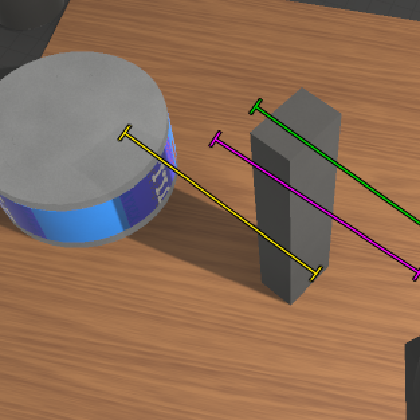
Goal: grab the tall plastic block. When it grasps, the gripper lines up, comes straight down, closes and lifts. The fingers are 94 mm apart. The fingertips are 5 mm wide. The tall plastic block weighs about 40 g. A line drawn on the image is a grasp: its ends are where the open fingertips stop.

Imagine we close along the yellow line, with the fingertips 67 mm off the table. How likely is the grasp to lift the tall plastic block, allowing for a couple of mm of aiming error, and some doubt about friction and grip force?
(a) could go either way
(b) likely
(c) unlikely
c
